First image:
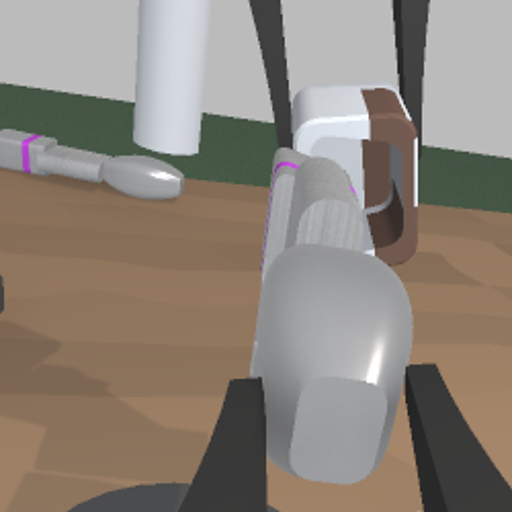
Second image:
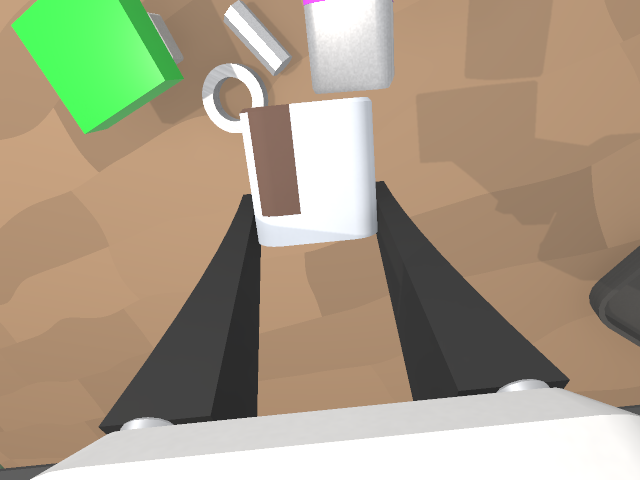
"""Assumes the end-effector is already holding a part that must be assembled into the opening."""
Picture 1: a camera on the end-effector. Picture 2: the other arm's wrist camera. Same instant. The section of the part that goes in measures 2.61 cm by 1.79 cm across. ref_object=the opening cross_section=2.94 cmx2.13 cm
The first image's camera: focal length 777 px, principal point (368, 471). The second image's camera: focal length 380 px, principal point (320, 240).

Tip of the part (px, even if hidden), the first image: (305, 209)
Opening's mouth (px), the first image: (358, 198)
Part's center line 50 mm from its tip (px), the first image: (315, 278)
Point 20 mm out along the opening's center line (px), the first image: (366, 231)
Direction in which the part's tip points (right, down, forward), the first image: [-0.10, -0.53, 0.84]
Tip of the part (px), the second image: (355, 86)
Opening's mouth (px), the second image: (305, 104)
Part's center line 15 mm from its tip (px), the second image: (351, 16)
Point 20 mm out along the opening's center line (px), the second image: (296, 12)
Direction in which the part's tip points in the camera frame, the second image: [0.10, 0.90, 0.43]
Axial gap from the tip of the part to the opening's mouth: 3.0 mm
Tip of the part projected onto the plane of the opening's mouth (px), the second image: (356, 99)
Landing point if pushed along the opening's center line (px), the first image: (305, 205)

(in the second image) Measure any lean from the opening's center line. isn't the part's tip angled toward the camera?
no

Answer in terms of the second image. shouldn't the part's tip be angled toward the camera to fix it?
yes

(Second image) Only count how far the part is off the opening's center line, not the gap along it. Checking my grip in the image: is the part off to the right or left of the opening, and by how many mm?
Right, 12.8 mm

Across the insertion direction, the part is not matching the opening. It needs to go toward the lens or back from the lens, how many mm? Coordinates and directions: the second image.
Toward the lens, 1.5 mm.

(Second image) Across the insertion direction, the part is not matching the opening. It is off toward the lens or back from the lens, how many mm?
Back from the lens, 1.5 mm.

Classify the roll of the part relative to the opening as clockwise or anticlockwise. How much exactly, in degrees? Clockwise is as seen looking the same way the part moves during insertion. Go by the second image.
Clockwise, 15°

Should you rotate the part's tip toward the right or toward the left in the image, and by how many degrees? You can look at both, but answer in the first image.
Toward the right, 2°

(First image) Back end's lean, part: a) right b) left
a
